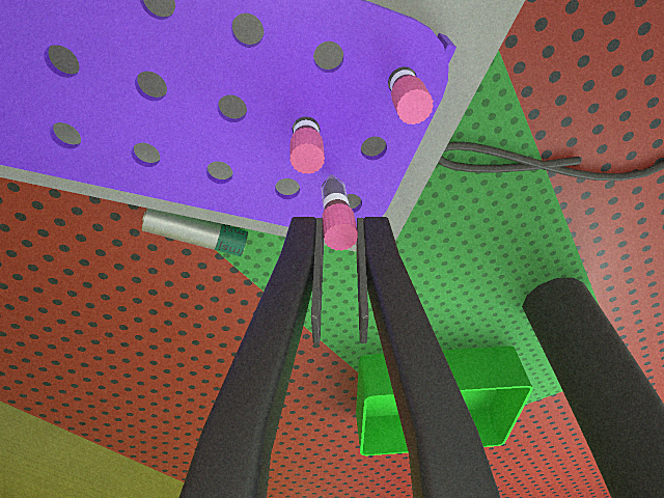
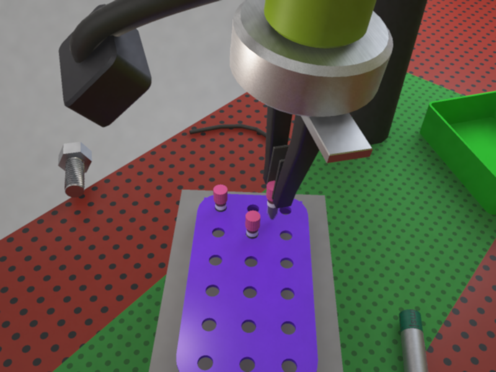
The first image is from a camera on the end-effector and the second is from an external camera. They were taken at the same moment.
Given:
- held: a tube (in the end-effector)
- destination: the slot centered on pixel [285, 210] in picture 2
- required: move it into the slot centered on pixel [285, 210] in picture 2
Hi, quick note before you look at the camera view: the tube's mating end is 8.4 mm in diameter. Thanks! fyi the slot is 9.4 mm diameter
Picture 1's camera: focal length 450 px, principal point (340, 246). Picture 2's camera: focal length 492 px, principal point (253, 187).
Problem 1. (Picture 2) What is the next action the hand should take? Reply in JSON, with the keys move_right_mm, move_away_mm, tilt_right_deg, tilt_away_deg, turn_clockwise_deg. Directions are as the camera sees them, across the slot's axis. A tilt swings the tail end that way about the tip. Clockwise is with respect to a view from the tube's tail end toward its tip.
{"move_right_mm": 9.3, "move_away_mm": 12.0, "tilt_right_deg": 1, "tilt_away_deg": -1, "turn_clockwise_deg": 0}

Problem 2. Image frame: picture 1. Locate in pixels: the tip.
(331, 176)

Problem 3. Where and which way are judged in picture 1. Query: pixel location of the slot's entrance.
(350, 204)

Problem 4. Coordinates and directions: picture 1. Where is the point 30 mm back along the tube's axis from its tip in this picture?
(339, 227)

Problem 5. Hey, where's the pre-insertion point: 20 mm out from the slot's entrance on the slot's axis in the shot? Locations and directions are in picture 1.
(355, 237)

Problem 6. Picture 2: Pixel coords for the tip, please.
(272, 219)

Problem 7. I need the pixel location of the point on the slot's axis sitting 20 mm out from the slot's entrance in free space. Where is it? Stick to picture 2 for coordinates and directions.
(287, 191)

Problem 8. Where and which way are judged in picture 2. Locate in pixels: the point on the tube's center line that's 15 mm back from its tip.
(273, 205)

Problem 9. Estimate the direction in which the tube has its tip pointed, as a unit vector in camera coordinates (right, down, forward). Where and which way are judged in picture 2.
[-0.02, 0.72, 0.69]

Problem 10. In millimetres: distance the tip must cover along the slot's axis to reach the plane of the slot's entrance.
1.4 mm

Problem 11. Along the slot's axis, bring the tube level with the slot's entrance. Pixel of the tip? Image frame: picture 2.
(272, 220)

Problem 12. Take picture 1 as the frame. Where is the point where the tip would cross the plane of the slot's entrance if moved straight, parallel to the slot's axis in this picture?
(331, 174)
